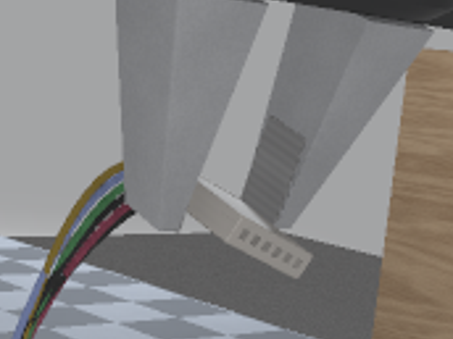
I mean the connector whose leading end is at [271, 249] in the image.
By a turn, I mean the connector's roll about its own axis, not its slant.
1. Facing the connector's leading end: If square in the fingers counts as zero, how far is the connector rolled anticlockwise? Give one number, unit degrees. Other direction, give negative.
-21.6
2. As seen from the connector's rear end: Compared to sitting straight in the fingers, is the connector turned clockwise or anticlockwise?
Anticlockwise
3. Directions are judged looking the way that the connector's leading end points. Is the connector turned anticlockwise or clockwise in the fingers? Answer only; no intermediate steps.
Anticlockwise
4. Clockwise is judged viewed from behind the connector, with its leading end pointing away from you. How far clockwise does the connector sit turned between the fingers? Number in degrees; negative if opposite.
-21.6
